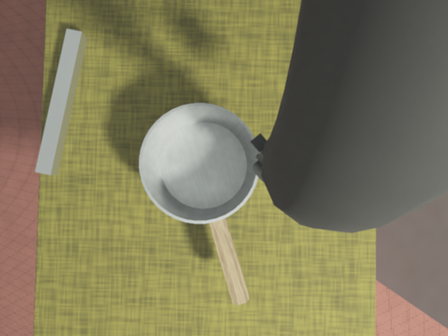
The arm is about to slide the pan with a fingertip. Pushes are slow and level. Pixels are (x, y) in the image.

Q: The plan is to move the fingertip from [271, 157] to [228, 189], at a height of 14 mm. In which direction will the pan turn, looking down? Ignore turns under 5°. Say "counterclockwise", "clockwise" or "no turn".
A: clockwise
